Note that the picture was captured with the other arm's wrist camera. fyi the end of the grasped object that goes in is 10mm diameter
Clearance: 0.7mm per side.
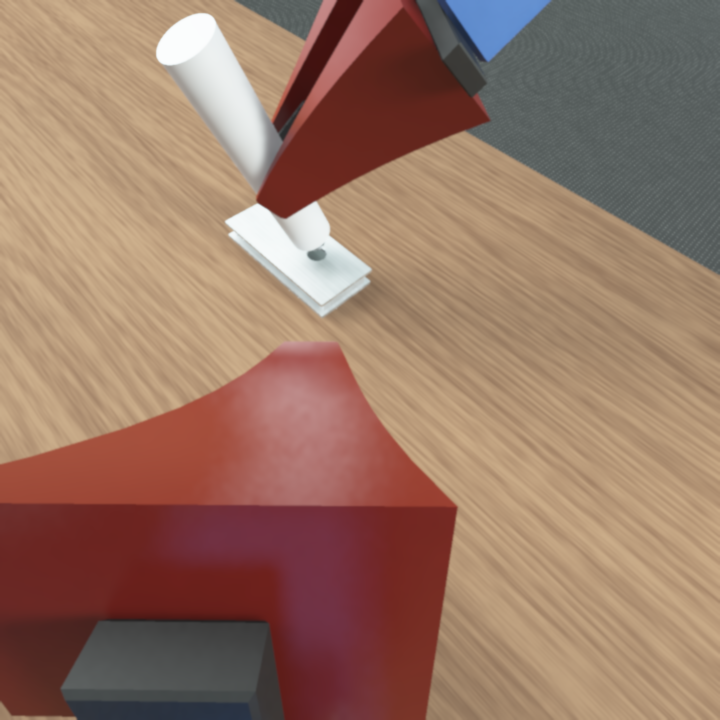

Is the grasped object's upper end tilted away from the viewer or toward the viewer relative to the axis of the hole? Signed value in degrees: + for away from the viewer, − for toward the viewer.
-9.8

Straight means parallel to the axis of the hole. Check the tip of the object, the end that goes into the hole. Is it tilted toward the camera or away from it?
Away from it

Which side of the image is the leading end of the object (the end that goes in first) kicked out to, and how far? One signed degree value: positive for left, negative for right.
-20.6°

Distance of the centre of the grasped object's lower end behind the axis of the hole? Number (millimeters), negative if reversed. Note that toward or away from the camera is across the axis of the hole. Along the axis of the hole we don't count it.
+1.9

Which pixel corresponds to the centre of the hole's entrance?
(316, 253)

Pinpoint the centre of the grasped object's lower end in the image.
(317, 243)

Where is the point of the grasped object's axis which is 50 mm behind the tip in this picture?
(277, 182)

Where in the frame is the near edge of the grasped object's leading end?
(317, 250)

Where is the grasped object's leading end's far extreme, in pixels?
(316, 237)

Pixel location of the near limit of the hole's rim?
(316, 260)

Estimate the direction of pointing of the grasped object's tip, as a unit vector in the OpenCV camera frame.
[0.29, 0.32, 0.90]

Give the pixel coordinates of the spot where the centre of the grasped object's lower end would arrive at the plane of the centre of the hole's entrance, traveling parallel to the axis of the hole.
(317, 251)

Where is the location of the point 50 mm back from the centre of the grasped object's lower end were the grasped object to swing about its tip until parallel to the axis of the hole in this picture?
(314, 164)
